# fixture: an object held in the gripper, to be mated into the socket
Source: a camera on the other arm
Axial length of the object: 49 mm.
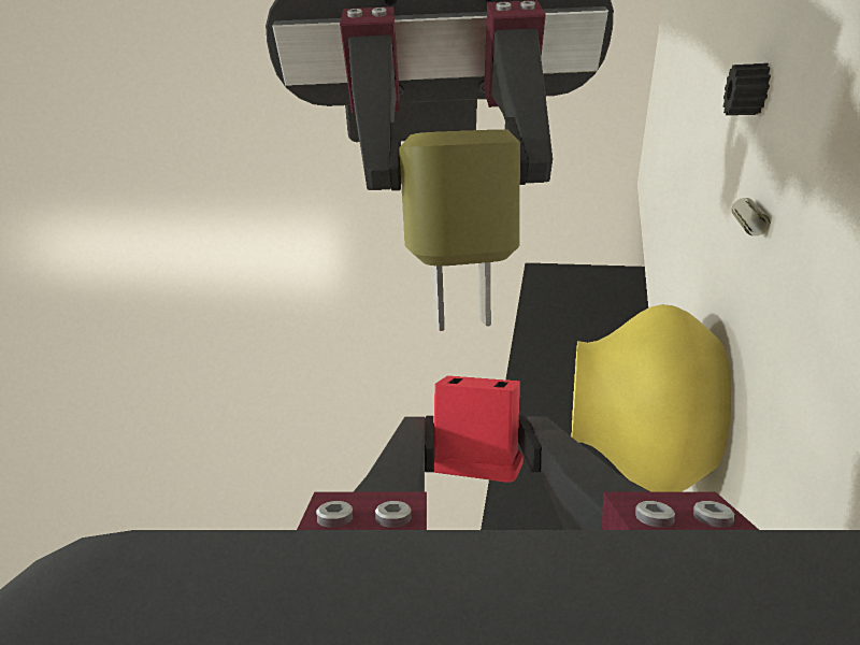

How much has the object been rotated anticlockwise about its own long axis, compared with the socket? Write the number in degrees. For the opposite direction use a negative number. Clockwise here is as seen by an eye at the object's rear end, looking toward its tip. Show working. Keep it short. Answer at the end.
Across its tip, its midline runs from [436, 328] to [487, 322]
Matched to the socket, that would run from [437, 324] to [488, 326]
So it's rolled about 29° anticlockwise
Answer: +29
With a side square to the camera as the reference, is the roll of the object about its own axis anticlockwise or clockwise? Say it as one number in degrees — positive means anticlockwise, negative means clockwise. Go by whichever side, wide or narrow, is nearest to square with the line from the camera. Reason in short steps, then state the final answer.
Across its tip, its midline runs from [436, 328] to [487, 322]
Square to the camera, that would run from [436, 326] to [488, 324]
So it's rolled about 14° anticlockwise
Answer: +14
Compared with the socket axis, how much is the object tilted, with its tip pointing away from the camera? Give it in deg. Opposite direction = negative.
+12
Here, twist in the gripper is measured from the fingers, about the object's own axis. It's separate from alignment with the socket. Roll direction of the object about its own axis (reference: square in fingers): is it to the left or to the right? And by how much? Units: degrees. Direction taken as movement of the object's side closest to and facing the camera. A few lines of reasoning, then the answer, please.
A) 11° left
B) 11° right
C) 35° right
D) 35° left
Across its tip, its midline runs from [436, 328] to [487, 322]
Square in the fingers, that would run from [436, 326] to [488, 324]
So it's rolled about 11° to the right
Answer: B
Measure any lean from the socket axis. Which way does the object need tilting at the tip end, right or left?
Left
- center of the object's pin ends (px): [462, 325]
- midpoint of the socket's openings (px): [478, 382]
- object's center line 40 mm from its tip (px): [458, 172]
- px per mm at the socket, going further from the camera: 0.8
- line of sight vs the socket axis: 78°
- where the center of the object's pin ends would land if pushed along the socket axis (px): [461, 382]
